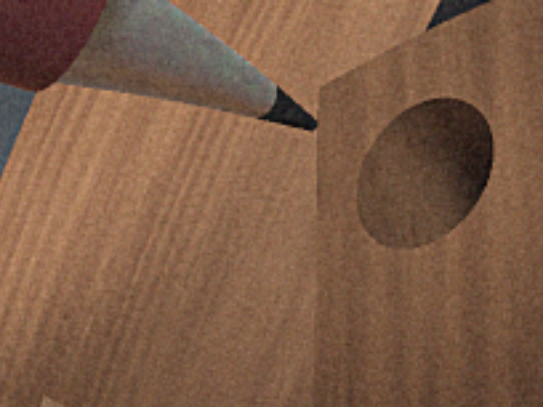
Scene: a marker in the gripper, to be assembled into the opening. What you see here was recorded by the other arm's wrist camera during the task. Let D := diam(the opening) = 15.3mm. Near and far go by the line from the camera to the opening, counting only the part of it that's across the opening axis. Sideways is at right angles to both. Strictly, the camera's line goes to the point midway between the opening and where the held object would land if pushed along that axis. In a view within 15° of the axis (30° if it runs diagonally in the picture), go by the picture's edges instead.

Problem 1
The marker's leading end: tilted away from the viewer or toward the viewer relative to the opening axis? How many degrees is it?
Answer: Away, 6°

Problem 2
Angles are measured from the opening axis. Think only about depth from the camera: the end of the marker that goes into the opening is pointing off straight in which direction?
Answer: Away from the camera

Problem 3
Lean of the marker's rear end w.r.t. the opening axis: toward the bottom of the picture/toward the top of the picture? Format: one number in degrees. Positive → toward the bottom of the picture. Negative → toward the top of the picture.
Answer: 0

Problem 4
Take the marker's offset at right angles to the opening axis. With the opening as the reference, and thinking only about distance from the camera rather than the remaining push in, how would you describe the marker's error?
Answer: Further from the camera than the target

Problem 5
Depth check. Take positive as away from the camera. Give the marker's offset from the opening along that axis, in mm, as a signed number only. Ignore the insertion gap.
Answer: +4

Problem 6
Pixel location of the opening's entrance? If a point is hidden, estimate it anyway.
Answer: [420, 170]

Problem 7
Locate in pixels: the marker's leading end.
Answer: [312, 125]

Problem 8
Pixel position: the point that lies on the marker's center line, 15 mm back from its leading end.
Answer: [169, 57]

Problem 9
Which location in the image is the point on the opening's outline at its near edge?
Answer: [475, 205]

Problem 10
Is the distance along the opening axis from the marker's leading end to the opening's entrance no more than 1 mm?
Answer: No

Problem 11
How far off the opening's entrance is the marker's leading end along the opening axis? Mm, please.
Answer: 9 mm

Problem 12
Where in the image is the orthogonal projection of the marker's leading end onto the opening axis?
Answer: [348, 127]

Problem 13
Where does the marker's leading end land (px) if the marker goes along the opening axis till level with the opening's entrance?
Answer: [384, 165]

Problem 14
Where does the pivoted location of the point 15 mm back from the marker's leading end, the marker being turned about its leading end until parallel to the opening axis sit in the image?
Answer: [161, 53]
